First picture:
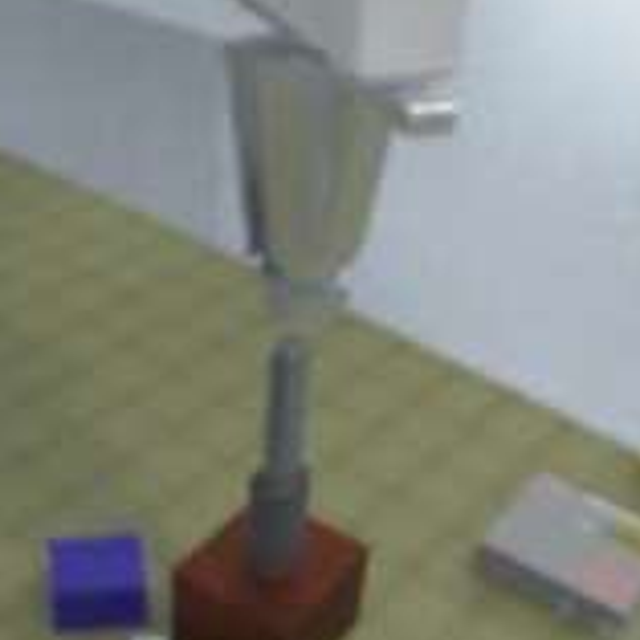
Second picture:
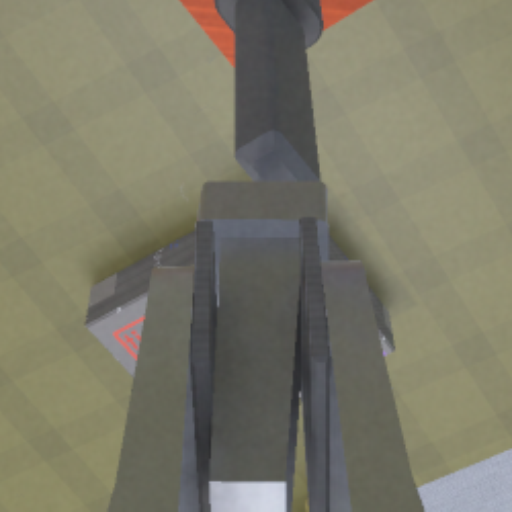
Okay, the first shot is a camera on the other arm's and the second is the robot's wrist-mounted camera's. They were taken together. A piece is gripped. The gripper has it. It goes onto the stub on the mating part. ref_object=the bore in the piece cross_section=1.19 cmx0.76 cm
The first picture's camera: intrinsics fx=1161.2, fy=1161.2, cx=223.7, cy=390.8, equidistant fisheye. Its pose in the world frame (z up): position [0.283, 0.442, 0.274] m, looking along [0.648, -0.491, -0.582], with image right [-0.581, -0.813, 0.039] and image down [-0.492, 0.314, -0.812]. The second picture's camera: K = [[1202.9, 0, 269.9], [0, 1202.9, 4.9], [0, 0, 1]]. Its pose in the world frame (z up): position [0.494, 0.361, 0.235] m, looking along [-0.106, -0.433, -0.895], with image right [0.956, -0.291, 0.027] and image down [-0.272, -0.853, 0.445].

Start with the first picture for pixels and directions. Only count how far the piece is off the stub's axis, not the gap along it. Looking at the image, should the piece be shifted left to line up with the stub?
Yes
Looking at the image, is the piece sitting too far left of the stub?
No
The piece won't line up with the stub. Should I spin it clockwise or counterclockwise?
Spin it 33° counterclockwise.
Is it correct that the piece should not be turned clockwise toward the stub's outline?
Yes
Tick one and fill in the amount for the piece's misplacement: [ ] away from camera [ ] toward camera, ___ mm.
Toward camera, 1.1 mm
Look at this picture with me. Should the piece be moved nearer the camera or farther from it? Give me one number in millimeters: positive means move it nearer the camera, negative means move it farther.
-1.1 mm
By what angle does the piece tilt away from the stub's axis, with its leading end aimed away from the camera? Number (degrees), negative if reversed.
5
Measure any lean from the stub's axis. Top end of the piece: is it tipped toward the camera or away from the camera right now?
toward
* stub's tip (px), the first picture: [292, 340]
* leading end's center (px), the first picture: [304, 303]
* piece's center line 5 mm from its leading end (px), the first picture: [304, 287]
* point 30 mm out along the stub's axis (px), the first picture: [301, 237]
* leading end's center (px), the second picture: [265, 249]
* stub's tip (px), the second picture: [278, 178]
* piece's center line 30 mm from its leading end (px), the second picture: [254, 431]
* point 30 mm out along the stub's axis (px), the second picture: [288, 348]
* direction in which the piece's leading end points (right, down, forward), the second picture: [0.03, -0.37, 0.93]
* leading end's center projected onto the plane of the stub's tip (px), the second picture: [263, 189]
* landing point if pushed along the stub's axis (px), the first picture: [300, 343]
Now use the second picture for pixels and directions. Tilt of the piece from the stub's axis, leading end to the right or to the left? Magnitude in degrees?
right, 3 deg
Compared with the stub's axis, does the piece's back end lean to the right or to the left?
left
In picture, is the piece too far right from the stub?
No
